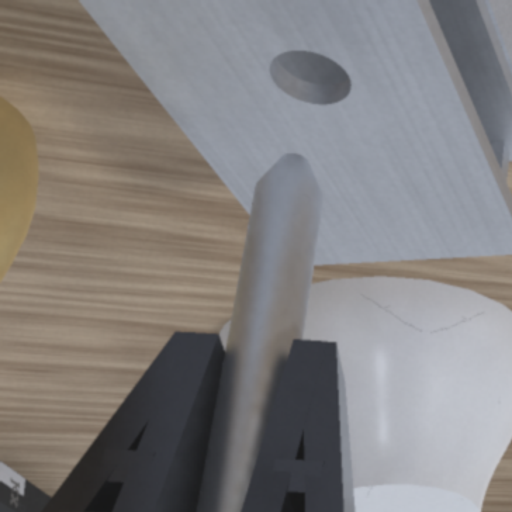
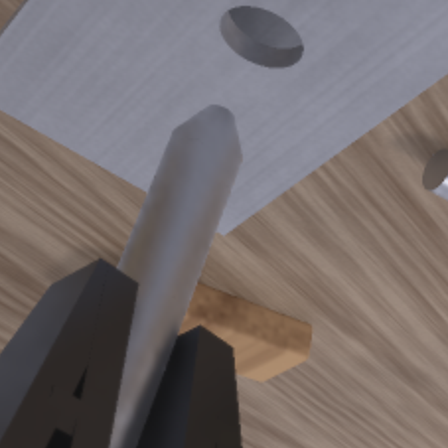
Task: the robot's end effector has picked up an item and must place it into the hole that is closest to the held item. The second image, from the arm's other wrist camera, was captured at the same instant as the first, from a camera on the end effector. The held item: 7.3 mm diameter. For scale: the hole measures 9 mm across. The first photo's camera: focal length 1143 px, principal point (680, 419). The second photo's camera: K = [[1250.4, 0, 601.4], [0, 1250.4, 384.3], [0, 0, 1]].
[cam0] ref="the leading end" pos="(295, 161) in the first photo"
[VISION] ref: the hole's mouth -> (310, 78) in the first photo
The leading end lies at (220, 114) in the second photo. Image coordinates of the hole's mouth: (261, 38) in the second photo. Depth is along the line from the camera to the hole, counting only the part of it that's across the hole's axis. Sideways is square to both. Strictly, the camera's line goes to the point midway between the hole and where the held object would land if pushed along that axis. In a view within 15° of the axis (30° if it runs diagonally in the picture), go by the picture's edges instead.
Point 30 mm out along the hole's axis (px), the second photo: (173, 267)
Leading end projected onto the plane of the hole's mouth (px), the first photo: (309, 86)
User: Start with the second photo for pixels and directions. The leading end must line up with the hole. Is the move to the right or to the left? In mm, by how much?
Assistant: Right, 1.1 mm
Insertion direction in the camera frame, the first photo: [0.02, -0.91, 0.42]
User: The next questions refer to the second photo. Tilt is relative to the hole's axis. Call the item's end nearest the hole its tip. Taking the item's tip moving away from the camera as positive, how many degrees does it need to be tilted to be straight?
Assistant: 2°
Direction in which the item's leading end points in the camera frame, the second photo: [0.16, -0.87, 0.46]
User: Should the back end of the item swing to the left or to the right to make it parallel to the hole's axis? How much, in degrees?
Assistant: 0°
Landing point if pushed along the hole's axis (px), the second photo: (249, 39)
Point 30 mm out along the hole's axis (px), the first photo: (267, 305)
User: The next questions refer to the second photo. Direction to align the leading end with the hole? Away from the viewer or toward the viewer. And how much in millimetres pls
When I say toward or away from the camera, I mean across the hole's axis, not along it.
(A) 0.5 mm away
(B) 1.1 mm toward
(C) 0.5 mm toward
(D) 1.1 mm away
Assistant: B
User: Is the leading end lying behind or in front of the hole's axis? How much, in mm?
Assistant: Behind, 1.1 mm
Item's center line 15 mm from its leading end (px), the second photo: (173, 233)
